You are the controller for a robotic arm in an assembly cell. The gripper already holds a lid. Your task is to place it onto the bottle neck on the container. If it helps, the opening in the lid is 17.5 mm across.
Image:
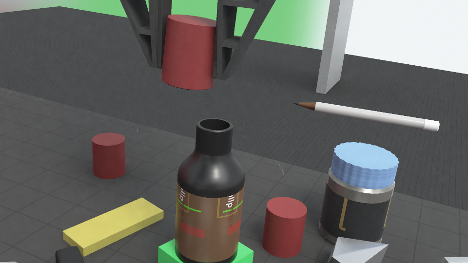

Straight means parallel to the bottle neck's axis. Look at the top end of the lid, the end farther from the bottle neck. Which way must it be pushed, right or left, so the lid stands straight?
Left
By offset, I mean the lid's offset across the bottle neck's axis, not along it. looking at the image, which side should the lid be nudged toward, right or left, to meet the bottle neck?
right
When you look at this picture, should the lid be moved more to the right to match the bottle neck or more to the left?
right
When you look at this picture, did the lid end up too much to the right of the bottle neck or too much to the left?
left
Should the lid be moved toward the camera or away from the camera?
toward the camera
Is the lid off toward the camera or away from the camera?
away from the camera
